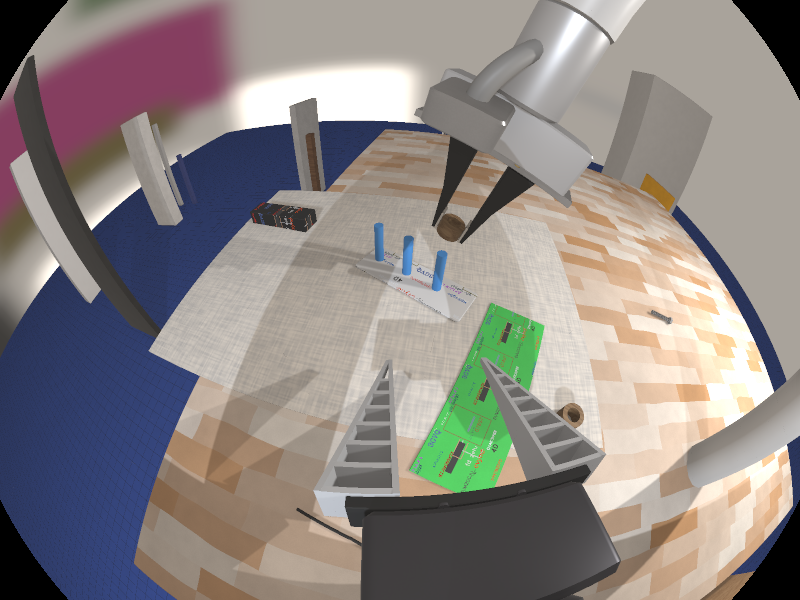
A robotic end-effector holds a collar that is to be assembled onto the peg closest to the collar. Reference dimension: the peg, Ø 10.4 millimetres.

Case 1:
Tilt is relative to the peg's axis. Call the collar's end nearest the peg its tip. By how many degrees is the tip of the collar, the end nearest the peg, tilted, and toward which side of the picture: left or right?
17° to the left

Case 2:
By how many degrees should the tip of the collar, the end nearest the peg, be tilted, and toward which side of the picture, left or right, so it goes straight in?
17° to the right

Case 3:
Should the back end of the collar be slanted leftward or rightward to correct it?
It should be slanted leftward.

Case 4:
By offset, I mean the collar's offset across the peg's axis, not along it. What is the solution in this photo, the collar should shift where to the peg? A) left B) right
A

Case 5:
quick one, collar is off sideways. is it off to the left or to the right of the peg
to the right

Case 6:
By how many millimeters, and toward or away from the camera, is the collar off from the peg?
6 mm away from the camera.

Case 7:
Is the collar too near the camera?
No

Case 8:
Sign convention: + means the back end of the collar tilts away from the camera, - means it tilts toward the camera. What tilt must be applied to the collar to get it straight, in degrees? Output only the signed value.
+6

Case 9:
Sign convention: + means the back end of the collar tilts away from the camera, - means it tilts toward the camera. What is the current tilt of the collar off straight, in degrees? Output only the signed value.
-6

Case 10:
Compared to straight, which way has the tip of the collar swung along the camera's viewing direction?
Away from the camera
